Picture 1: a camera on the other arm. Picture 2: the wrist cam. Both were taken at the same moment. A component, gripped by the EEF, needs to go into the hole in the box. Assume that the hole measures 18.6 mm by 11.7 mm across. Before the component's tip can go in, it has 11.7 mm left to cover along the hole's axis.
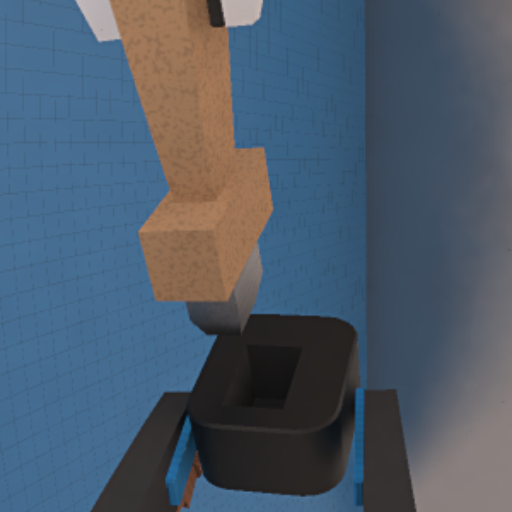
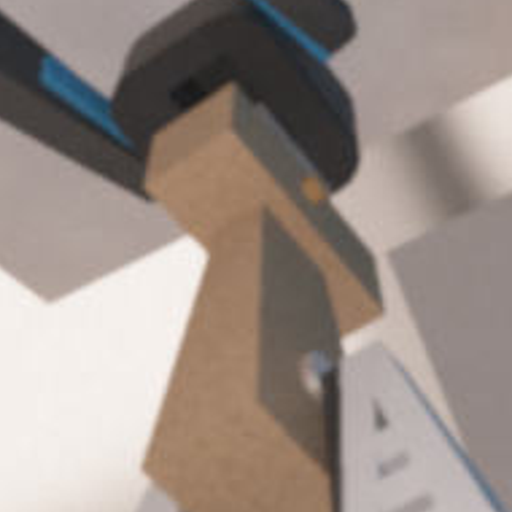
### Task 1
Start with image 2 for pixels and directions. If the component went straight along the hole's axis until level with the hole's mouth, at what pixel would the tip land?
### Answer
(270, 110)

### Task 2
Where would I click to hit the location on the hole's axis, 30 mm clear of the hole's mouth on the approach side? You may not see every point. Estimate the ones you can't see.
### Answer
(221, 224)

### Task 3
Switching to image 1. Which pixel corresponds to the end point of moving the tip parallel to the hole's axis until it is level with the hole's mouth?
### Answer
(240, 366)

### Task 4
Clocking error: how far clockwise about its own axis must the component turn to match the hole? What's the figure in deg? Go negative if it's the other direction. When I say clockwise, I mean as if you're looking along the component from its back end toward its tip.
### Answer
0

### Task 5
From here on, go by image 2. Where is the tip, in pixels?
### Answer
(268, 147)

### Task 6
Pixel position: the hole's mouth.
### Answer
(233, 117)

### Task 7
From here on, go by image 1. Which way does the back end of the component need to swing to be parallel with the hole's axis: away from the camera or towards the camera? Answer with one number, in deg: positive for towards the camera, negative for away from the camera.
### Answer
1

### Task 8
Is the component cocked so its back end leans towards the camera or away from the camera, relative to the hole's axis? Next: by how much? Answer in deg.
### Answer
away, 1°

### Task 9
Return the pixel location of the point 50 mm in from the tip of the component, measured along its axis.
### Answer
(182, 56)

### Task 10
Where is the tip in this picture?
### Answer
(232, 317)

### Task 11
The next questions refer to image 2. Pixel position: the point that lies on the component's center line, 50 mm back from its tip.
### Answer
(271, 383)

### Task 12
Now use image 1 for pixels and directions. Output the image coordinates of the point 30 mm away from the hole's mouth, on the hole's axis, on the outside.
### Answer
(243, 238)

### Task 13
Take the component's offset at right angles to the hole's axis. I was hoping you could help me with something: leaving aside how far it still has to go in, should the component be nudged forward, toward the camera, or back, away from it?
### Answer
forward

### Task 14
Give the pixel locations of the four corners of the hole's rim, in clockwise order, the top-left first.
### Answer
(246, 344), (302, 347), (282, 409), (221, 405)

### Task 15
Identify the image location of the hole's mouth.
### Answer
(263, 375)

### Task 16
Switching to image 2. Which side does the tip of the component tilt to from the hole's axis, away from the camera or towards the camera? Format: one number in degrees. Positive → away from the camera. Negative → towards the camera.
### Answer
1
